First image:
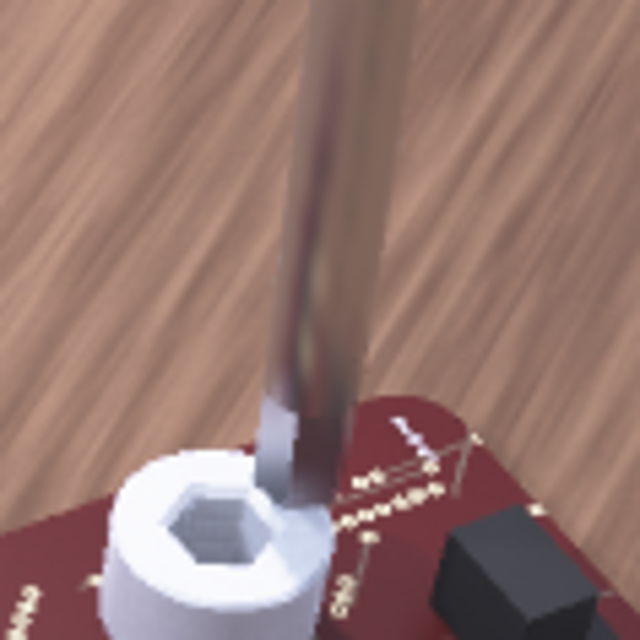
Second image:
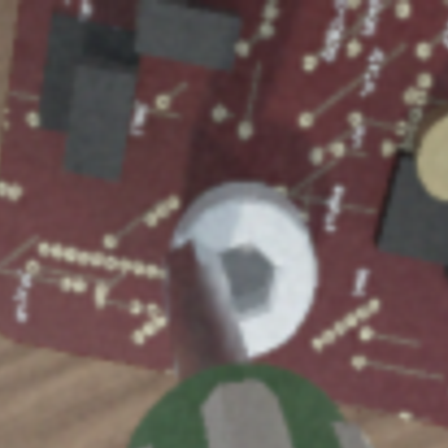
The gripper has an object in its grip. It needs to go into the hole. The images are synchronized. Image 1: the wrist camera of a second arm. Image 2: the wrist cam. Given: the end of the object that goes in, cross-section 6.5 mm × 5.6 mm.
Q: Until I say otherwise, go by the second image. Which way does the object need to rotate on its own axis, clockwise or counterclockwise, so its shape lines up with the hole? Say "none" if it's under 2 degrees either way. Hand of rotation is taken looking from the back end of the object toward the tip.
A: clockwise
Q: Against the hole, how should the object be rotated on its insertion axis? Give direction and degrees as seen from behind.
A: Clockwise 10°
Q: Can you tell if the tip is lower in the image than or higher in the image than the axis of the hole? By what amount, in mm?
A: 1 mm higher
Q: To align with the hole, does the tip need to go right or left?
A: right
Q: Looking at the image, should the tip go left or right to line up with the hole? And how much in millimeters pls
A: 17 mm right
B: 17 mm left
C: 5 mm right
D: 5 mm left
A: C
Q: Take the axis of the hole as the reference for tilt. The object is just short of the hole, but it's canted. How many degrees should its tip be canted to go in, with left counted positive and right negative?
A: -3°
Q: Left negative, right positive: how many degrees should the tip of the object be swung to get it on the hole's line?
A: 3°
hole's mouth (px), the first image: (223, 524)
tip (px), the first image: (298, 482)
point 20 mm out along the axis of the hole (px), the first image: (264, 317)
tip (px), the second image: (190, 271)
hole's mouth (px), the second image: (241, 280)
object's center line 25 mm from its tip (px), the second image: (206, 344)
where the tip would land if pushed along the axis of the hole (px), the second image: (190, 266)
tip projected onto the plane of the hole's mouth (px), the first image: (294, 503)
